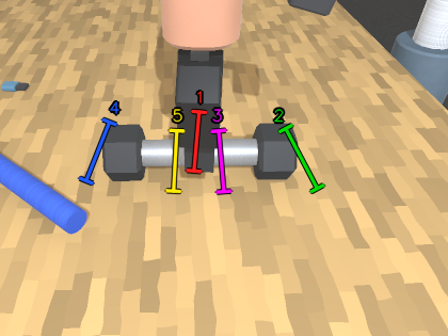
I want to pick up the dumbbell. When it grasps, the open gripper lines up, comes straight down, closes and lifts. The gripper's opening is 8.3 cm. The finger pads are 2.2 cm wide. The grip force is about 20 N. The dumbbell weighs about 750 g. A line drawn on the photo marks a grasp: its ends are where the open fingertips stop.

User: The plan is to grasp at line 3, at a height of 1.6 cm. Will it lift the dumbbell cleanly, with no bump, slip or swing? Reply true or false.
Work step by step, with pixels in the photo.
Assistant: Open fingertips: (223, 191) and (218, 130)
Way in: clear.
The fingers overlap it by 1.8 cm from their tips.
Width at the pads: 2.3 cm
Once gripped, the pads press on it head-on.
Weight: about 750 g
Center of mass: (199, 152), 1.9 cm horizontally from the middle of where it's gripped
The pads can hold that.
Answer: true
